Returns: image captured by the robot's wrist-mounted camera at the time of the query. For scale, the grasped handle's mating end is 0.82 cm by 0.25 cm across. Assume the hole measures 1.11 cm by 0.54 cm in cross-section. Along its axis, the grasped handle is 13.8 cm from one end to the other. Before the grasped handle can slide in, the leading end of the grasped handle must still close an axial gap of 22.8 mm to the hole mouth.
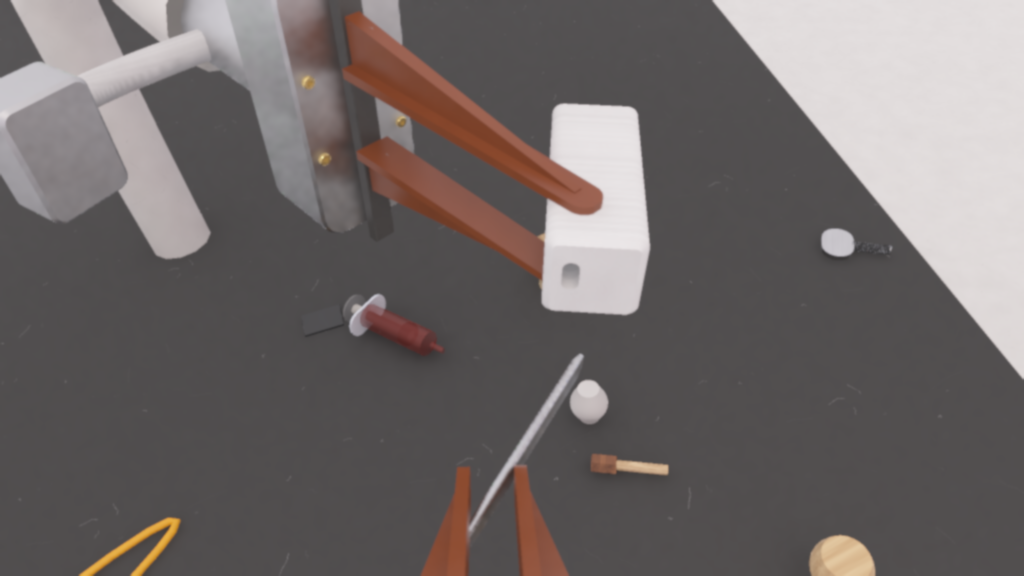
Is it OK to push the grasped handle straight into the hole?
No. Tilt the grasped handle's rear end 25 deg to the right, pivoting on its leading end. Shift the grasped handle 3.3 mm to the left and 11.4 mm toward the viewer. Then guide it straight in.
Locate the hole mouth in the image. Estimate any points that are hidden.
x=570, y=276
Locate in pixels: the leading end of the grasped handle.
x=580, y=359
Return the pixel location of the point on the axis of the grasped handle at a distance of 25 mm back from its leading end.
x=540, y=423
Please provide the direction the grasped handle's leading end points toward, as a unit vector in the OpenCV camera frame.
[0.49, -0.62, 0.61]
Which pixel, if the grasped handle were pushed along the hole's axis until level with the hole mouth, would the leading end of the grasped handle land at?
x=581, y=302
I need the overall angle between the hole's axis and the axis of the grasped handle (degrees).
25
